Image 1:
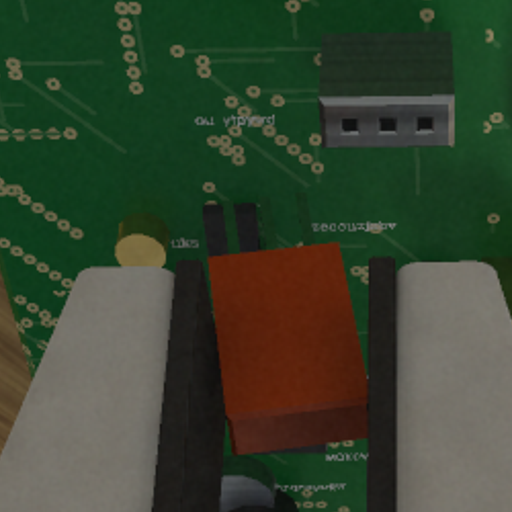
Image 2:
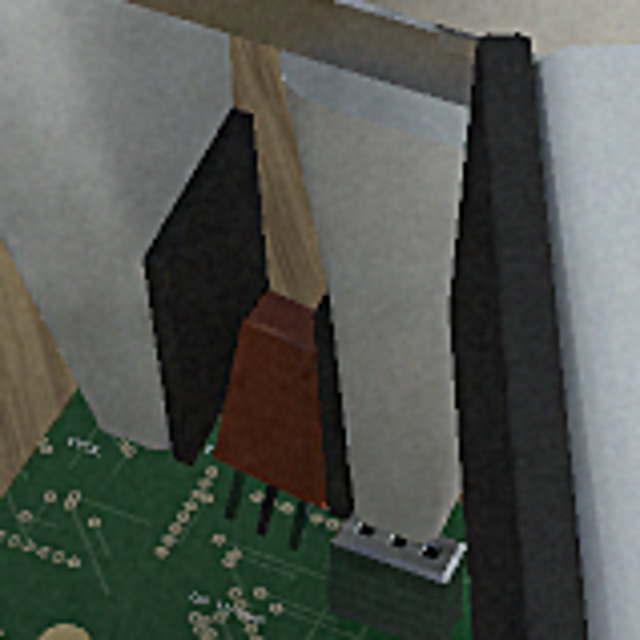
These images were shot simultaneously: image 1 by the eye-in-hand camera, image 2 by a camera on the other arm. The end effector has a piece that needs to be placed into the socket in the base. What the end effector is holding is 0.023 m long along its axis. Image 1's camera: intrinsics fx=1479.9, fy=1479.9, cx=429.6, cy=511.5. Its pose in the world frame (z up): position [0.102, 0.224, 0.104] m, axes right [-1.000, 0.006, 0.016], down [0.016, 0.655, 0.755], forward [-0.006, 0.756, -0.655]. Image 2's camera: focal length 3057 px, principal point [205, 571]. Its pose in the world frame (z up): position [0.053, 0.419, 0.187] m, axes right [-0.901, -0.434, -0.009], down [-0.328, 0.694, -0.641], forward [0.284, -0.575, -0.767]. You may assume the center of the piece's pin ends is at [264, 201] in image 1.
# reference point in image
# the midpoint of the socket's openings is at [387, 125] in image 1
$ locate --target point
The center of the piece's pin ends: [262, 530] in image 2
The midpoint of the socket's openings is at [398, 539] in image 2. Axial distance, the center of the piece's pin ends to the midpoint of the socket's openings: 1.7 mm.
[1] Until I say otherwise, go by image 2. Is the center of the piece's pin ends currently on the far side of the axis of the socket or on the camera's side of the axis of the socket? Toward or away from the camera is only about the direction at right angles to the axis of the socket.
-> camera's side
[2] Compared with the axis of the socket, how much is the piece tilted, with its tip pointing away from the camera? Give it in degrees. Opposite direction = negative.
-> 3.5
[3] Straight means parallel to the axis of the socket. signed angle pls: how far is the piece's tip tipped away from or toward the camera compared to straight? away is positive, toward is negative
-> +3.5°
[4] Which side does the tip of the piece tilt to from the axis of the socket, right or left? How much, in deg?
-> left, 8.2°
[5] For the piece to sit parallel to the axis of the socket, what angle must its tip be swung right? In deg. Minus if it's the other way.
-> 8.2
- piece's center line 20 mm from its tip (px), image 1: [296, 400]
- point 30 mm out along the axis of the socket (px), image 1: [385, 445]
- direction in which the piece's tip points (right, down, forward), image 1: [-0.17, -0.74, 0.65]
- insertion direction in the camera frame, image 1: [-0.02, -0.76, 0.66]
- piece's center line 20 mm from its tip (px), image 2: [306, 352]
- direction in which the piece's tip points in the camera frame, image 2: [-0.13, 0.58, 0.80]
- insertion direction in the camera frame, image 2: [0.01, 0.64, 0.77]
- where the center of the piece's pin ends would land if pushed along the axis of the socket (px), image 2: [262, 546]
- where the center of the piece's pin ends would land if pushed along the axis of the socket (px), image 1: [265, 185]
